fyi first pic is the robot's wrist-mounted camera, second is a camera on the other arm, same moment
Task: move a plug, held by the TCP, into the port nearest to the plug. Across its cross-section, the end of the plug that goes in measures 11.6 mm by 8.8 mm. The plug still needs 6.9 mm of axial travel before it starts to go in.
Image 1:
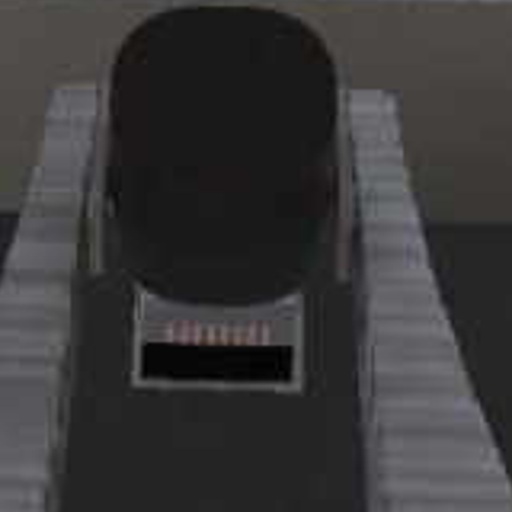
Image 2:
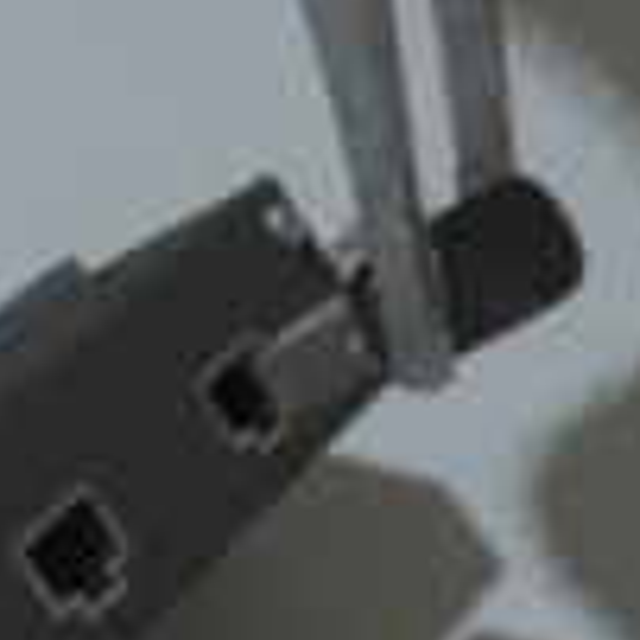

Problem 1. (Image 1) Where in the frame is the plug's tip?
(218, 303)
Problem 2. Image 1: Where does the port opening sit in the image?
(217, 340)
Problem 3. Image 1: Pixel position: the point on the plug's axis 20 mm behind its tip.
(221, 189)
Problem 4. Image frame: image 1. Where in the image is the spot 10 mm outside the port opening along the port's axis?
(218, 286)
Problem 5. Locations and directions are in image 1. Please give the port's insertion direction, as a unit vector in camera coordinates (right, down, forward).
[0.01, 0.52, 0.85]
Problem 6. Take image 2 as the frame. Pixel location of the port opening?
(244, 389)
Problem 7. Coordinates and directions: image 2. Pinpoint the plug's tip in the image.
(290, 367)
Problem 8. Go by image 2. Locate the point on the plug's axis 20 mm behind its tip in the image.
(431, 293)
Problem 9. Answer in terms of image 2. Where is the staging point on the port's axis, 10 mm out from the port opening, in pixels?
(312, 357)
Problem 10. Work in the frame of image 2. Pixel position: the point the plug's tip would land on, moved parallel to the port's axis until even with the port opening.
(244, 389)
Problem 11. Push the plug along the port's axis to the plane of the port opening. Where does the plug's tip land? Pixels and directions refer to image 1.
(217, 340)
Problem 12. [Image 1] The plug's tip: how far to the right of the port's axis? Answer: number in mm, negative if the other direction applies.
0.0
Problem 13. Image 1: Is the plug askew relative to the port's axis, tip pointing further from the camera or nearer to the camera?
Further
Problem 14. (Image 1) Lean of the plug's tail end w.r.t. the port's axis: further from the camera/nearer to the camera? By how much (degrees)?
Nearer, 2°
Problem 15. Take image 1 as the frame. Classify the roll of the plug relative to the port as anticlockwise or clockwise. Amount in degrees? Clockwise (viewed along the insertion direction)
0°
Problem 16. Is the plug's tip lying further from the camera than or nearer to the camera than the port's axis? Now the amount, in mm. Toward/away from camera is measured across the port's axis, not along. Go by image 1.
0.0 mm
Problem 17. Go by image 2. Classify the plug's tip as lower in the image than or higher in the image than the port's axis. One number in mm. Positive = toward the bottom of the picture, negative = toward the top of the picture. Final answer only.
0.0
